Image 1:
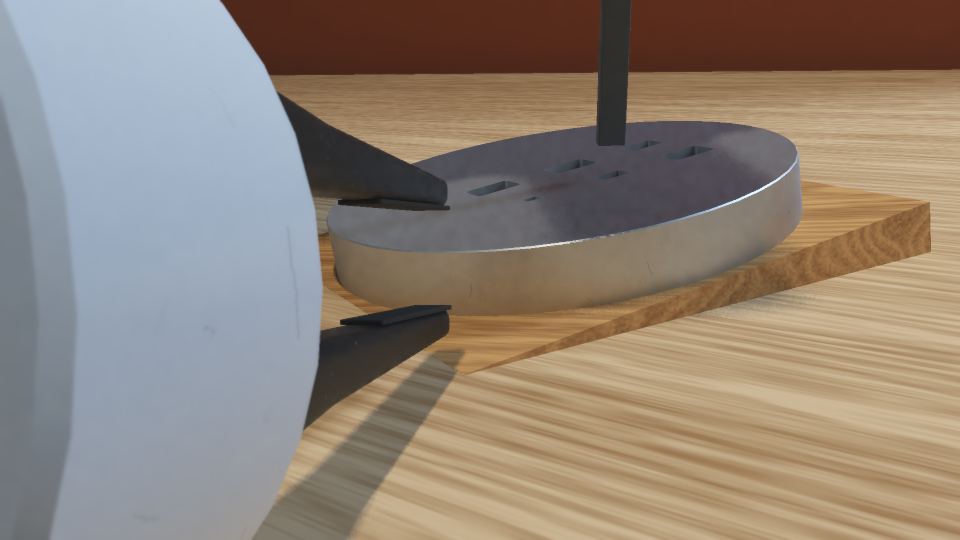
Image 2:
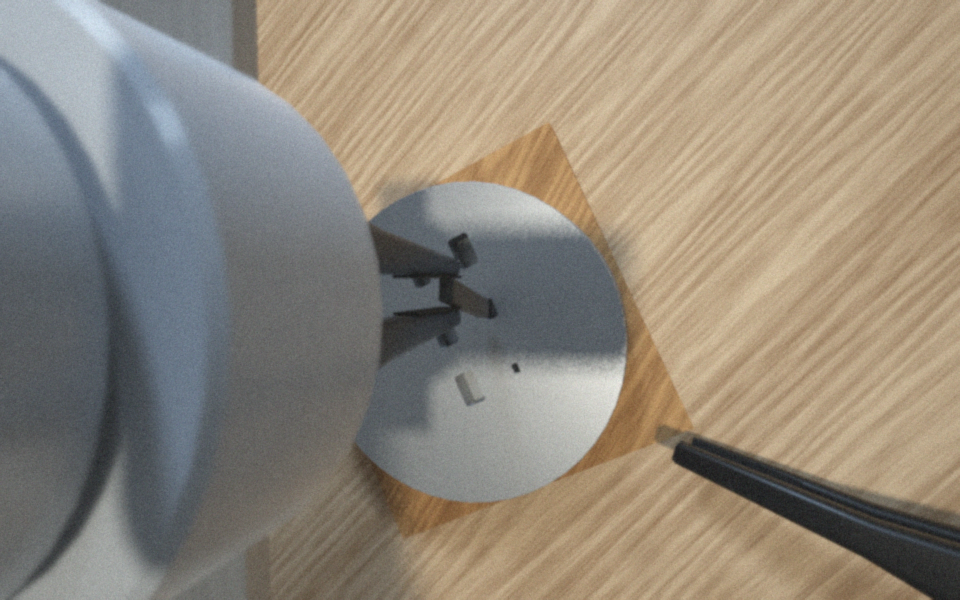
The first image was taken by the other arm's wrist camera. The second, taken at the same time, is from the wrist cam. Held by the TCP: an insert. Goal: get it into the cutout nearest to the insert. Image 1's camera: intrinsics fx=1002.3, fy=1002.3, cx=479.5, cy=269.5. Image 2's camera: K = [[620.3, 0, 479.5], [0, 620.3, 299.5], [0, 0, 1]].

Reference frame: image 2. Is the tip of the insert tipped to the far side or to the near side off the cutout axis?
far side
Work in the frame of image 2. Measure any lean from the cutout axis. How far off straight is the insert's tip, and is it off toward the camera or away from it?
6°, away from the camera
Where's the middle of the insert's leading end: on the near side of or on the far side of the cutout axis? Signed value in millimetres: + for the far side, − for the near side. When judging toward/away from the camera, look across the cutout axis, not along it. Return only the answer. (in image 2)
0.2
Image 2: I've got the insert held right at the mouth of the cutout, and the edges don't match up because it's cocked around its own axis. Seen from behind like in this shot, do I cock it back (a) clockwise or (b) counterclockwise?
b
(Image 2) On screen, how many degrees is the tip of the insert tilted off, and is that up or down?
7°, down
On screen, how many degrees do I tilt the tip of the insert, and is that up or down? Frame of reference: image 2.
7°, up
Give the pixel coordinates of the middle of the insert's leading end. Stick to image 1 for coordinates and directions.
(610, 143)
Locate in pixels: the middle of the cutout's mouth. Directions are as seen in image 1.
(612, 174)
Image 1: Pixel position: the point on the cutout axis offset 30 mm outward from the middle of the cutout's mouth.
(597, 59)
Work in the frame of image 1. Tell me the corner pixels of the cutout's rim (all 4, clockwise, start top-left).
(594, 177), (618, 170), (629, 172), (605, 179)
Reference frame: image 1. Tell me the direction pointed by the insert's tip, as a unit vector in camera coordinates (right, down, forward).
[0.01, 0.93, 0.37]
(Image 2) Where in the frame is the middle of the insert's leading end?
(482, 308)
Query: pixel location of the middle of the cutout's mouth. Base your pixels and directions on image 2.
(489, 309)
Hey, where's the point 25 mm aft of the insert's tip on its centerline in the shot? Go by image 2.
(468, 301)
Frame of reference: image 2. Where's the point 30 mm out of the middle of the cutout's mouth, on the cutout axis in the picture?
(466, 313)
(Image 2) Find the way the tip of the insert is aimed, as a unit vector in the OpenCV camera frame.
[0.20, 0.11, 0.97]
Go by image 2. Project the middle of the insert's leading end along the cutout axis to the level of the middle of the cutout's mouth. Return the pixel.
(488, 307)
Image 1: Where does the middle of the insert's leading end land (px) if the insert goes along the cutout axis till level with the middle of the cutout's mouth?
(614, 174)
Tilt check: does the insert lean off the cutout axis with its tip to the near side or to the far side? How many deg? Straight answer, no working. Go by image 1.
far side, 3°
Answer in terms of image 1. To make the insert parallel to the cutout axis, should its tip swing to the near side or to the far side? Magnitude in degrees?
near side, 3°
